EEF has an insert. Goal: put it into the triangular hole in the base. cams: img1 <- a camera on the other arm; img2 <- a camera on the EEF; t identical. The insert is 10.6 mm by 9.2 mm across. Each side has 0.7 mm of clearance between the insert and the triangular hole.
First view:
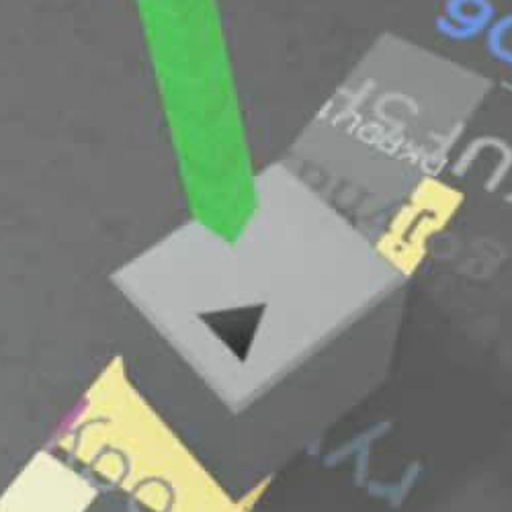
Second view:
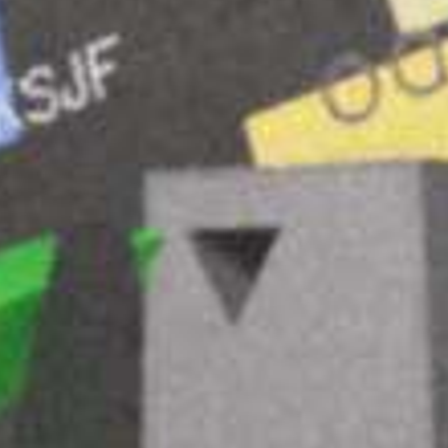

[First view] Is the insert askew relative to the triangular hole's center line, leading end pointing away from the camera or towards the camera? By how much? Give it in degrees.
18 degrees towards
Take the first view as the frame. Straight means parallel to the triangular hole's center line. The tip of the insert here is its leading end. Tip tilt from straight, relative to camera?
18° toward the camera.
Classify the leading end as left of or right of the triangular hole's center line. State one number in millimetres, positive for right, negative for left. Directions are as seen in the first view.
-1.4
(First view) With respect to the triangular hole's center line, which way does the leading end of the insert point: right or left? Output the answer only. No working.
right
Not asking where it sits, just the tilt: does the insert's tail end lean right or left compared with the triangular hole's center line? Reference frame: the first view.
left
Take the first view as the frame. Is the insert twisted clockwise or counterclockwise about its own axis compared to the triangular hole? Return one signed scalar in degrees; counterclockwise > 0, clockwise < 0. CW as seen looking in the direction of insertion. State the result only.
-3
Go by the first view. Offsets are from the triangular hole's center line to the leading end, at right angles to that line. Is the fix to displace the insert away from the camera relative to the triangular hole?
No
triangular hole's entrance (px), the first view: (235, 326)
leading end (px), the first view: (228, 223)
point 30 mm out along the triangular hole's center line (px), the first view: (237, 230)
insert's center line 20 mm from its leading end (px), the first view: (203, 117)
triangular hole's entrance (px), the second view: (233, 261)
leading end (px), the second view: (116, 264)
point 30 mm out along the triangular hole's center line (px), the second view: (104, 269)
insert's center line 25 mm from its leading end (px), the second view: (71, 285)
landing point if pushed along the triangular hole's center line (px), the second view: (245, 257)
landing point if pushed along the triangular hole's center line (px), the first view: (227, 321)
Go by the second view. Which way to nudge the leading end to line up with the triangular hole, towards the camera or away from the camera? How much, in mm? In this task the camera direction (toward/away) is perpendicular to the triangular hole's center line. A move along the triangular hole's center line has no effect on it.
1.7 mm away
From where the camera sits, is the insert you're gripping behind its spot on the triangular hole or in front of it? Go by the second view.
In front
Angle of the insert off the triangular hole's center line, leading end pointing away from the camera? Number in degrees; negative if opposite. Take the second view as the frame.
21
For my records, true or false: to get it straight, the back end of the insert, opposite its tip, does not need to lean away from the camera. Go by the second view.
False
